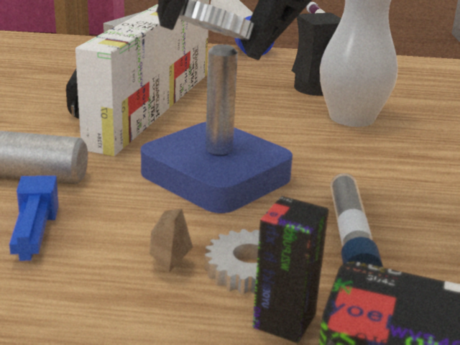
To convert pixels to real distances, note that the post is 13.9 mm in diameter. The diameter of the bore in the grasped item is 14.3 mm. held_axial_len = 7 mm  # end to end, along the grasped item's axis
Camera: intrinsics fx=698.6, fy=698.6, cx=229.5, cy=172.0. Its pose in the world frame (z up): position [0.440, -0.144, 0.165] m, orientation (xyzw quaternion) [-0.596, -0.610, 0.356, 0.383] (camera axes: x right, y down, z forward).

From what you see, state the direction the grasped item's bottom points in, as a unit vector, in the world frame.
[0.35, -0.26, -0.90]
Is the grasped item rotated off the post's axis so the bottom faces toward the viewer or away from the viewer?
Toward
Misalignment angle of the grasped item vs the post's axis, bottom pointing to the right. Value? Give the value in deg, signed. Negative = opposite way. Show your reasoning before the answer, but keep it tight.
Bottom at x=210, y=27
10 mm back along its center line: x=217, y=6
If it were straight, that would be at x=211, y=5
The difference has a component of 5.9 px to the right
At about 2.2 px/mm, that's 5.9 / 2.2 = 2.7 mm
Its tail end leans asin(2.7 / 10) = 16° that way, so its bottom points to the left
Answer: -16
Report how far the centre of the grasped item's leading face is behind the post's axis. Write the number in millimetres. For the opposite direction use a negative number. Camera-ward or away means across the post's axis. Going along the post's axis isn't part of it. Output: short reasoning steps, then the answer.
Bottom at x=210, y=27, post at x=223, y=47
Gap along the axis ≈ 10.0 mm
Pushed straight on, it lands at x=209, y=48
Its miss has a component of 1.4 px toward the viewer
Scale that way ≈ 0.63 px/mm
Offset = 1.4 / 0.63 = 2.2 mm
Answer: -2.2
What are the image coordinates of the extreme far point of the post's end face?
x=223, y=44
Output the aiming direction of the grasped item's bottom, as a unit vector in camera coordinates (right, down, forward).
[-0.30, 0.95, 0.09]
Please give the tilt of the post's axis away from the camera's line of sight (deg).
73 deg
